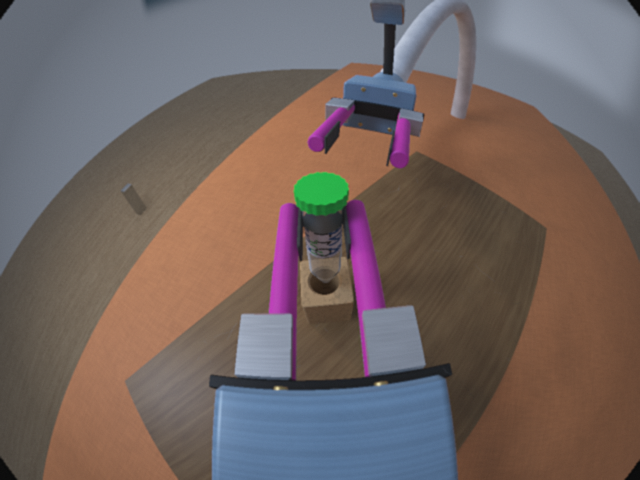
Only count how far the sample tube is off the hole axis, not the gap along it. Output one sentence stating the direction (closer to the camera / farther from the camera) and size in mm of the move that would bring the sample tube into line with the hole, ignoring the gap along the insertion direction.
Move it 2.3 mm farther from the camera.
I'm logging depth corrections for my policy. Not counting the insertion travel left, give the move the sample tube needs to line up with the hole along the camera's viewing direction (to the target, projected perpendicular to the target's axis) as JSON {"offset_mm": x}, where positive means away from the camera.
{"offset_mm": 2.3}
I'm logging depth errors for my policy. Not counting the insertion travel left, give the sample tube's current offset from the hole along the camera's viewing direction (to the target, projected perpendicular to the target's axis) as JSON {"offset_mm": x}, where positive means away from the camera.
{"offset_mm": -2.3}
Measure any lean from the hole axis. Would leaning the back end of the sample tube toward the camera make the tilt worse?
No
